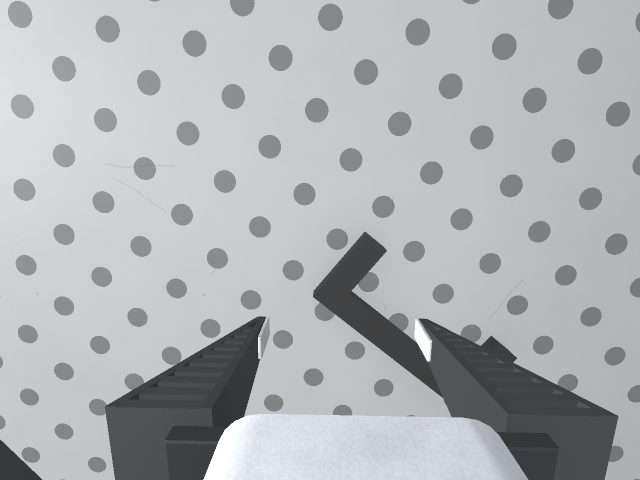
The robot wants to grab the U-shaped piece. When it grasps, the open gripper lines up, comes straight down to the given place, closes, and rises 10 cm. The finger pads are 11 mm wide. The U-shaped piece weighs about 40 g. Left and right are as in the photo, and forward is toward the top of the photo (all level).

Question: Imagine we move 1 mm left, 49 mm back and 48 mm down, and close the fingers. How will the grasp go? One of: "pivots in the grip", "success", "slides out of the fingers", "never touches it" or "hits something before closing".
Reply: hits something before closing

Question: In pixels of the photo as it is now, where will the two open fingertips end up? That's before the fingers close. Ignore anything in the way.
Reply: (282, 358) and (391, 360)

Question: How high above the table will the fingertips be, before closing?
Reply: 9 mm
